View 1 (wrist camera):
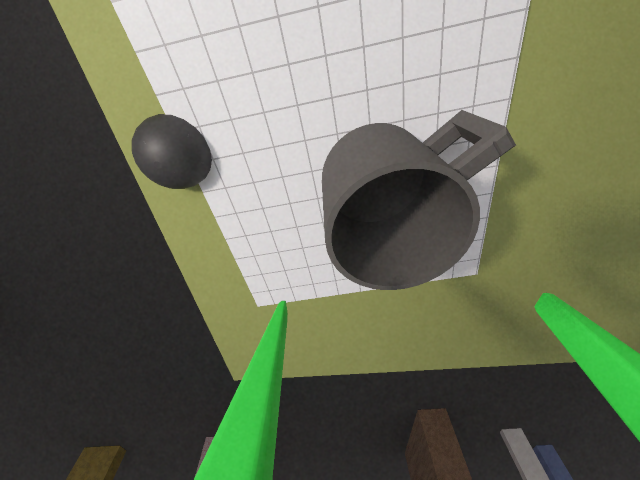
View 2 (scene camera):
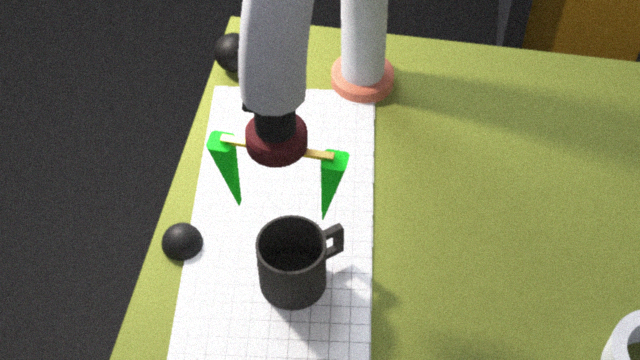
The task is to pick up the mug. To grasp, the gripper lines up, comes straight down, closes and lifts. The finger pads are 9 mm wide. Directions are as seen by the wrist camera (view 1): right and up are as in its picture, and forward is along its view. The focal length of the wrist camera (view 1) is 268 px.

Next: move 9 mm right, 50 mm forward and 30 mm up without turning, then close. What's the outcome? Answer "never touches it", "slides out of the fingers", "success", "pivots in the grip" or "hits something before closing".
success
